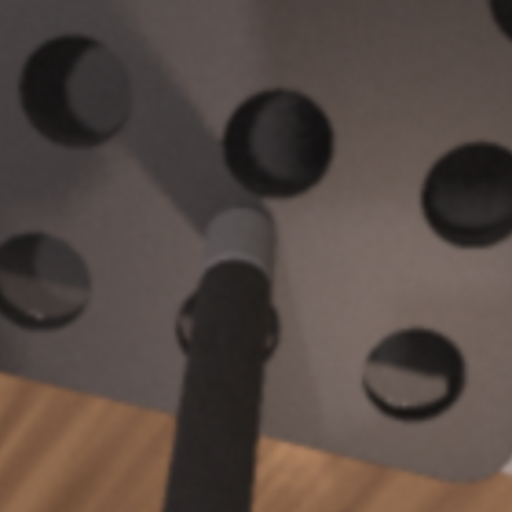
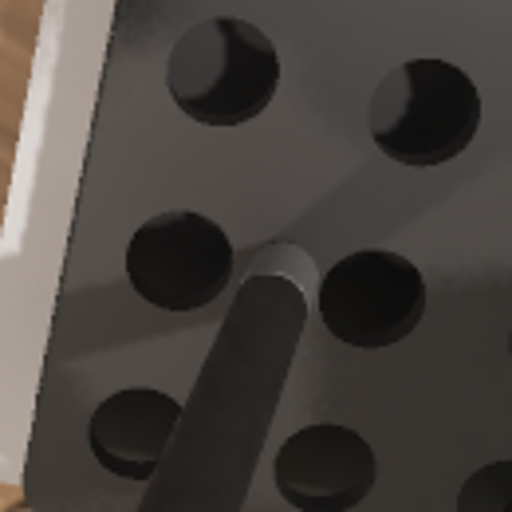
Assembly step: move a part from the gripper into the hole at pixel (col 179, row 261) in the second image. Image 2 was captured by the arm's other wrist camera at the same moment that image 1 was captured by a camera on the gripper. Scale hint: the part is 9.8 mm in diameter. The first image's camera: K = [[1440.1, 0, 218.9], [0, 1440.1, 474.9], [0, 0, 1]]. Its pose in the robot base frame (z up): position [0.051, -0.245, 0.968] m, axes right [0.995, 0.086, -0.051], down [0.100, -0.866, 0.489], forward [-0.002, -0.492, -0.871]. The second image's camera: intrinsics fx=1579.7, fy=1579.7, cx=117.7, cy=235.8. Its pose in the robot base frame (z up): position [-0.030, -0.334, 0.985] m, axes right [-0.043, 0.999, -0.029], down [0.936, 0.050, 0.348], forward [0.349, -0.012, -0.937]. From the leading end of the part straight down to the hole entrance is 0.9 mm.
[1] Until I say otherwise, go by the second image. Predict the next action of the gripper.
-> Swing the part's tail end 12 degrees right and 3 degrees away from the camera, pivoting on its leading end. Shift the part 14.3 mm left and 3.1 mm toward the camera. Then push it straight in.

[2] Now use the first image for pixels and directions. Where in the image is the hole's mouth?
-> (228, 329)

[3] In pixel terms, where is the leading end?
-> (242, 235)

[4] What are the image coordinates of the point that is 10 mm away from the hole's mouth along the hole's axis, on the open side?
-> (224, 359)

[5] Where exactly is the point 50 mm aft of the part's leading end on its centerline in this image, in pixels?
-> (211, 473)

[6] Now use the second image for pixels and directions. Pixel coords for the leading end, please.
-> (284, 273)

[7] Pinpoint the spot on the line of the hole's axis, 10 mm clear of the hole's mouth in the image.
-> (180, 288)

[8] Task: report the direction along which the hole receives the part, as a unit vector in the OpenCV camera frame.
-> [0.03, -0.35, 0.94]

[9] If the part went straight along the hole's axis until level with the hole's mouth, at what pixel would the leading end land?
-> (283, 270)

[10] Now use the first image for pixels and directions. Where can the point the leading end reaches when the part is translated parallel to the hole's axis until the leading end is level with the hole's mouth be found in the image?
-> (242, 233)

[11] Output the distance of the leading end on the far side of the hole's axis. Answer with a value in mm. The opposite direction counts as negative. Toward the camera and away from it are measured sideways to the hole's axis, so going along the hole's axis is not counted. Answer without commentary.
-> -14.7

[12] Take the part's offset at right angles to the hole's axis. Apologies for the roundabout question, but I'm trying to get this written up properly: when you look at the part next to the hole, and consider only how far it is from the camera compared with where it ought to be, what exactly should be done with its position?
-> Move it farther from the camera
